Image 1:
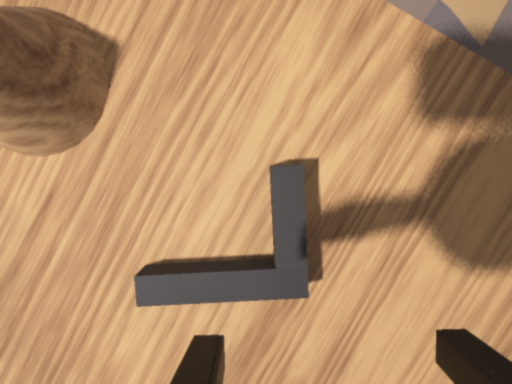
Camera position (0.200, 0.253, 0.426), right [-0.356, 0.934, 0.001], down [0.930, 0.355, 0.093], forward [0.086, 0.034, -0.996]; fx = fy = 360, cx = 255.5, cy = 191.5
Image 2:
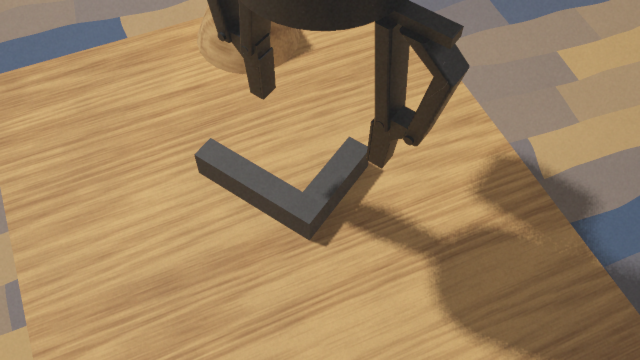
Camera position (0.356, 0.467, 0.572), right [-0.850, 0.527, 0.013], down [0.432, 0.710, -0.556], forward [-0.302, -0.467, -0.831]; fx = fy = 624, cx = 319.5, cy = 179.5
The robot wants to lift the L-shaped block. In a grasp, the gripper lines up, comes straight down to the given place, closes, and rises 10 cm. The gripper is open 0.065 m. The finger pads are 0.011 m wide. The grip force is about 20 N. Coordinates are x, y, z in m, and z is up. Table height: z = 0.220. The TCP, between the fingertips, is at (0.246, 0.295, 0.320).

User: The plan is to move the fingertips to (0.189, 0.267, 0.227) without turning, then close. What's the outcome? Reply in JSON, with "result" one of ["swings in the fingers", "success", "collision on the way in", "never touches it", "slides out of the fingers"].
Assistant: {"result": "never touches it"}

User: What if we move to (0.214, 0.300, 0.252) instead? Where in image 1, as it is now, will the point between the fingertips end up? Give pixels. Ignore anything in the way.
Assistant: (335, 219)

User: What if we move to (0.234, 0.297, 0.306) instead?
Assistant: (340, 297)

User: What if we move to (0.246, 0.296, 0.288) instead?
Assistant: (315, 305)

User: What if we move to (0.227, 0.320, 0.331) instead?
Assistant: (450, 337)
